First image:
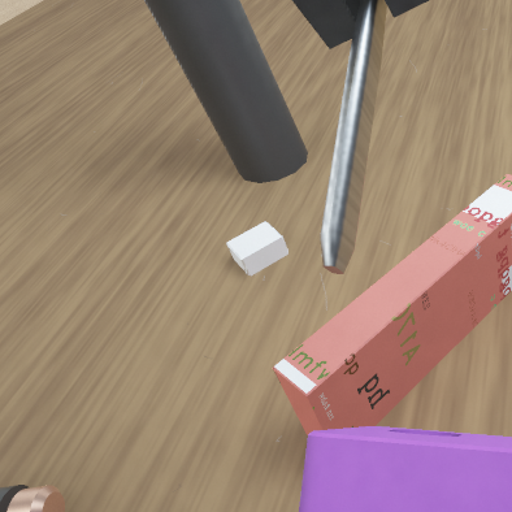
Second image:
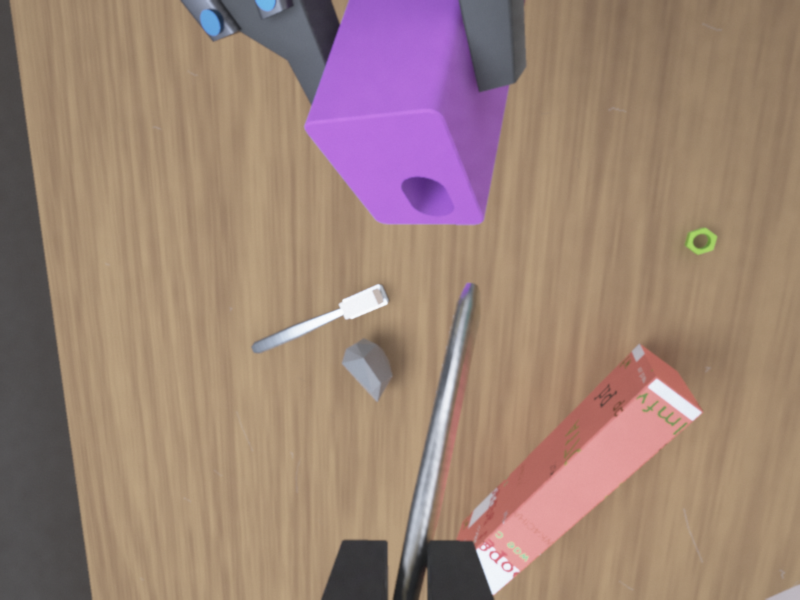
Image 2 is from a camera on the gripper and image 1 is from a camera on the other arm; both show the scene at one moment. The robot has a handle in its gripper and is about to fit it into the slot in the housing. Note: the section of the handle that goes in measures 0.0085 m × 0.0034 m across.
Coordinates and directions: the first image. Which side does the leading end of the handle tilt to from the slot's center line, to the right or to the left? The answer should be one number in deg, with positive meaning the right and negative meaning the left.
-2
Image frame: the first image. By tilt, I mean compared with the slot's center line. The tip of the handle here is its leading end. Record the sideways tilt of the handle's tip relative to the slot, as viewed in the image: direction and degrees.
Left, 2°
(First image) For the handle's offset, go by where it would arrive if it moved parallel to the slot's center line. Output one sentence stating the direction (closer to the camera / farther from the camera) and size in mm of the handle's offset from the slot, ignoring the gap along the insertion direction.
The handle is 1.4 mm closer to the camera.
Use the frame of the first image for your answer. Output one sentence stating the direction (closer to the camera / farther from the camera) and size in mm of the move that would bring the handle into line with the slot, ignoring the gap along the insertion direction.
Move it 1.4 mm farther from the camera.
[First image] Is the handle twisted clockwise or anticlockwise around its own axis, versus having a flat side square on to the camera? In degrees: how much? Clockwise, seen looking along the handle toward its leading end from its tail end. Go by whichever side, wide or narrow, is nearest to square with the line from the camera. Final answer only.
22° clockwise
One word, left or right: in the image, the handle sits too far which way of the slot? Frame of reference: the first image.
left
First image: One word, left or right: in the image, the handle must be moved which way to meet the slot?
right
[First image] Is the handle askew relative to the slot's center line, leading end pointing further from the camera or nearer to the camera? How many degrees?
0°
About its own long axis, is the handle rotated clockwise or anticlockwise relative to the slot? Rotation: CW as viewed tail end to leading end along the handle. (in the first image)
Clockwise
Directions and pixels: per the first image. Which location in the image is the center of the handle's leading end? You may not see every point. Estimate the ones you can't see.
(333, 269)
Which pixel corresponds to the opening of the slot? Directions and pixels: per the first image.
(426, 432)
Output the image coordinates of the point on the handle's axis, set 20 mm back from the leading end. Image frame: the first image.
(352, 145)
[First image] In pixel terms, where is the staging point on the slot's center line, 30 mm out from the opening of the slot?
(440, 229)
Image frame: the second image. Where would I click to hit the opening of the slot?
(428, 197)
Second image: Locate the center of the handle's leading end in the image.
(473, 288)
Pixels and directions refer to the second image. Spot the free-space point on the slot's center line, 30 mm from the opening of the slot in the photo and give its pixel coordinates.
(396, 332)
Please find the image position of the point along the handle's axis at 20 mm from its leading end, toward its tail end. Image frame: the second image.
(448, 401)
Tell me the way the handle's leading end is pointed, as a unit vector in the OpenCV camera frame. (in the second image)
[0.25, -0.93, 0.29]
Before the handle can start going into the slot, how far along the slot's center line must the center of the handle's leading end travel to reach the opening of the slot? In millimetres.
21.8 mm
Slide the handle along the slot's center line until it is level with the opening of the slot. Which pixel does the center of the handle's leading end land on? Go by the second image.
(493, 183)
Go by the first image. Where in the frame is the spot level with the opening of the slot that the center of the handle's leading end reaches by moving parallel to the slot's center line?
(315, 424)
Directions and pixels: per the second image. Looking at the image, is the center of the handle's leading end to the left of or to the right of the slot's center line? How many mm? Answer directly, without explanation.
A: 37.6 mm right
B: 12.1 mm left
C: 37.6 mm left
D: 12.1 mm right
D
